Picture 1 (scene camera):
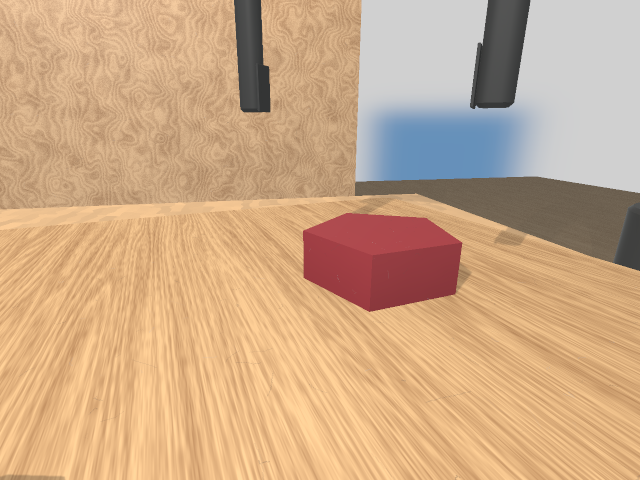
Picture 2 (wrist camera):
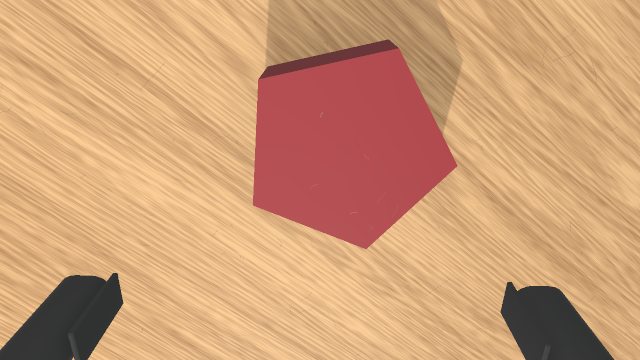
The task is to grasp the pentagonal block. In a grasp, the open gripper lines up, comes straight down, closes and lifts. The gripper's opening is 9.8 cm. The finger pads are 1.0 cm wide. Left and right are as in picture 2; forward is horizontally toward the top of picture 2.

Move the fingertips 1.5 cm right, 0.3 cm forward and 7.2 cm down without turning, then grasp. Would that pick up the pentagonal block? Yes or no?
Yes

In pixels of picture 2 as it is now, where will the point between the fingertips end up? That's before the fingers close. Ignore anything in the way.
[354, 173]

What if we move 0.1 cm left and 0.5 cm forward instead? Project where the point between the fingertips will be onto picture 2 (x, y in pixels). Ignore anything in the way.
[307, 275]

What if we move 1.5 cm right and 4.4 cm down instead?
[358, 212]

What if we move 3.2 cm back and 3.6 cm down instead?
[315, 302]

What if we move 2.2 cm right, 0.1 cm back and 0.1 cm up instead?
[398, 300]

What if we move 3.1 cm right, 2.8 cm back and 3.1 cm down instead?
[405, 304]

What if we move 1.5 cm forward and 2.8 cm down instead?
[314, 193]

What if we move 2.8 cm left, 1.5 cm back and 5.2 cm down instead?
[242, 236]
